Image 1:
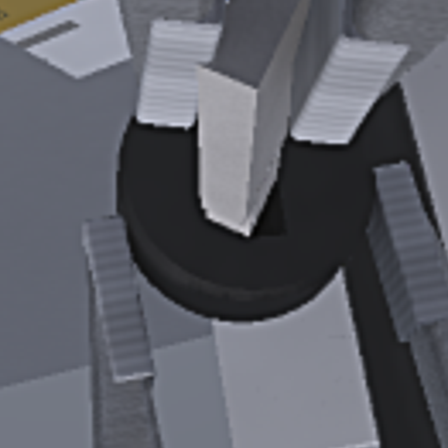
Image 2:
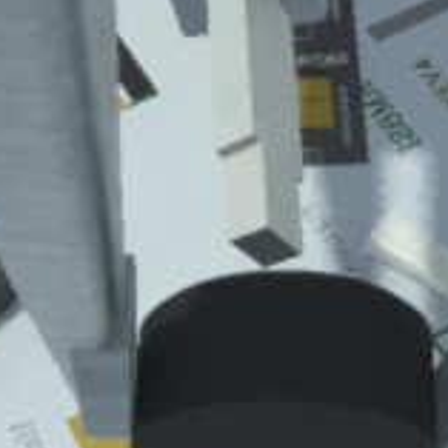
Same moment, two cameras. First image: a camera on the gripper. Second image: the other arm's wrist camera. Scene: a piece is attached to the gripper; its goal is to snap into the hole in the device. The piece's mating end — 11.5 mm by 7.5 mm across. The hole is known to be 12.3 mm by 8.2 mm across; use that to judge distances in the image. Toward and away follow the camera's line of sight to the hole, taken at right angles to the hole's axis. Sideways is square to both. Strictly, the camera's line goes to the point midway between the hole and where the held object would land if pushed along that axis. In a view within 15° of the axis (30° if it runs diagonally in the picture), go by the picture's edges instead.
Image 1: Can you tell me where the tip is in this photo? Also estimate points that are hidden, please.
[242, 197]

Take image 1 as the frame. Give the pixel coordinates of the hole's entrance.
[258, 203]

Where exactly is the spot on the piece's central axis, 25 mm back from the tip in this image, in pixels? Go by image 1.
[245, 150]

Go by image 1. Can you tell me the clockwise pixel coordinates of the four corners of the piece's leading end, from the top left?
[236, 161], [274, 178], [248, 235], [209, 217]

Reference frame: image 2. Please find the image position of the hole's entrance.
[292, 318]

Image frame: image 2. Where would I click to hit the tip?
[265, 248]

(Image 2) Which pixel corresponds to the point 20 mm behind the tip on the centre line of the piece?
[258, 144]

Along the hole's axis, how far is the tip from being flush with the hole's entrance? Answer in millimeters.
11.3 mm

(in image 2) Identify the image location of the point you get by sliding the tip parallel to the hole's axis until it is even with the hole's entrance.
[263, 311]

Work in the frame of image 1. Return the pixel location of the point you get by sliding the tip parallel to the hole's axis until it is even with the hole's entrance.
[235, 216]

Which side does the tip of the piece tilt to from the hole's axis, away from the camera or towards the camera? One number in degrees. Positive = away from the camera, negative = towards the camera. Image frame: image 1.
+2

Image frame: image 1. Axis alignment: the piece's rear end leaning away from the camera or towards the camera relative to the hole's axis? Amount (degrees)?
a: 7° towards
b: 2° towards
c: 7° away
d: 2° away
b

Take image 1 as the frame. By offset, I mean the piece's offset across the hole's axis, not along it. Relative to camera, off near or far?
Near

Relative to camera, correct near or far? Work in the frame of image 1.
Far

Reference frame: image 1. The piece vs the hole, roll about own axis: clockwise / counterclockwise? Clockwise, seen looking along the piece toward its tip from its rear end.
clockwise

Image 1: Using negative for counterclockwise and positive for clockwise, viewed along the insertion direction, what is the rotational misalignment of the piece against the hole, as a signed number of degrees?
+32°

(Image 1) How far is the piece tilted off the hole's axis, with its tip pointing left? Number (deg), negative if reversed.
-4

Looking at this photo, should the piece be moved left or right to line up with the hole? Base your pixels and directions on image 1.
It should be moved right.

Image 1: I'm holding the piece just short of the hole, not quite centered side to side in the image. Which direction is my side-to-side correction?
Rightward.

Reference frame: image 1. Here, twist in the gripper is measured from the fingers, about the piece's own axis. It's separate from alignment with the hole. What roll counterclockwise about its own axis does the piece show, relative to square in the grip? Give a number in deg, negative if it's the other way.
-20

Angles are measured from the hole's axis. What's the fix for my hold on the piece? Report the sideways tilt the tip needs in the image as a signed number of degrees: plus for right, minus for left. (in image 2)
-5°

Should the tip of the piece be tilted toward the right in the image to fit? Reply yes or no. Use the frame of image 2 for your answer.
no
